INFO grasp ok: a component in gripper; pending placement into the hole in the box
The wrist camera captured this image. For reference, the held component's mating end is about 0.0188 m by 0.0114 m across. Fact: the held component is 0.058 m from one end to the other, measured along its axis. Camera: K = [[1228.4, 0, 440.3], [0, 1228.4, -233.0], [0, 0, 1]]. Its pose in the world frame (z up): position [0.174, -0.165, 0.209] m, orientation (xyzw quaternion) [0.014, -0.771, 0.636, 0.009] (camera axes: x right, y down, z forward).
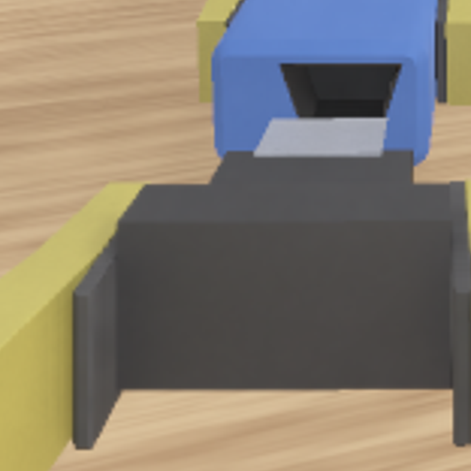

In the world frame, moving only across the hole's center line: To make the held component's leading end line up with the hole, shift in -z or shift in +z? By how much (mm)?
0 mm
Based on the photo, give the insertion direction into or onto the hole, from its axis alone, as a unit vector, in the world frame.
[-0.03, -1.00, -0.06]
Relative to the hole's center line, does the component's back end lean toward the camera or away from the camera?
toward
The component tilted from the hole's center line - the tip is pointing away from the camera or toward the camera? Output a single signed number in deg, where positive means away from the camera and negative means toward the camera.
8.3
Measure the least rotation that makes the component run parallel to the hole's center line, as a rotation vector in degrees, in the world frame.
[-8, 0, -2]
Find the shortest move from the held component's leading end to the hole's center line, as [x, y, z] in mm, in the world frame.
[0.7, 0.0, 0.3]
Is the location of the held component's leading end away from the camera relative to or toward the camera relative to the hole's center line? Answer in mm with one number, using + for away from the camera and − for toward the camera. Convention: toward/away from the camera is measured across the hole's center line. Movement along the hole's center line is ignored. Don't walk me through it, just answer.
0
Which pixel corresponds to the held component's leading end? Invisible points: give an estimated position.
(330, 152)
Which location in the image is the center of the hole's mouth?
(341, 100)
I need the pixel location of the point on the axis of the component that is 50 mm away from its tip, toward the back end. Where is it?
(292, 276)
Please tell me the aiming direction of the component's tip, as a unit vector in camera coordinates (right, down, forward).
[0.00, 0.01, 1.00]
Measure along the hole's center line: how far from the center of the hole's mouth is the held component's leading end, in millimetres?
20 mm
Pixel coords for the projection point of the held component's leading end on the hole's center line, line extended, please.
(325, 150)
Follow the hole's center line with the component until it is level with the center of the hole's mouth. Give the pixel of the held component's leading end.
(345, 102)
